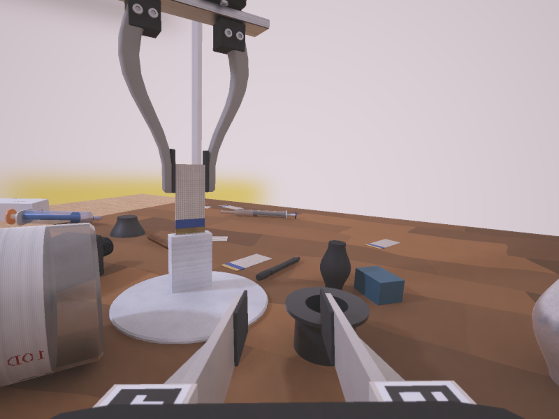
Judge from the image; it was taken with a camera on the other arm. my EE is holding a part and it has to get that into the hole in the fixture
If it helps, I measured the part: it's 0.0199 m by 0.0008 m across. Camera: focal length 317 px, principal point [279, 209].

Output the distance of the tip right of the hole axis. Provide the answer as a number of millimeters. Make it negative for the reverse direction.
0.0
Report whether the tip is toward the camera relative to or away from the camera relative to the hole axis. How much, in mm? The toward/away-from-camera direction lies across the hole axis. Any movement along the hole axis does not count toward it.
Can't tell exactly from this view: somewhere between 7.0 mm toward and 5.0 mm away. A closer look or another angle would help.
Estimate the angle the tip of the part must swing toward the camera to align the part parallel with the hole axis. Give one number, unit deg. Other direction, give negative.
0
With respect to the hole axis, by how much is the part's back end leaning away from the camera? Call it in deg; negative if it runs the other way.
0
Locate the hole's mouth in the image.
[190, 233]
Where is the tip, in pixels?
[190, 233]
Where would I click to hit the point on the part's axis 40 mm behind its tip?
[190, 174]
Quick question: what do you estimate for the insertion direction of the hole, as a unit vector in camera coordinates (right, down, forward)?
[-0.04, 0.98, 0.17]
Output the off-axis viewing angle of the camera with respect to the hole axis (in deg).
76 degrees
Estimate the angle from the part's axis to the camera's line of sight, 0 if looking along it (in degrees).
76 degrees
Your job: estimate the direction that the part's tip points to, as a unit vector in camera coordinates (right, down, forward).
[-0.04, 0.98, 0.17]
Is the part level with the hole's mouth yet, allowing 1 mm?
yes
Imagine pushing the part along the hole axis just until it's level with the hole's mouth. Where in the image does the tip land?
[190, 233]
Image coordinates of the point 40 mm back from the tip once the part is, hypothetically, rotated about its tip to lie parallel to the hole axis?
[190, 174]
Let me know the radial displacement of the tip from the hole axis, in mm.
0.0 mm
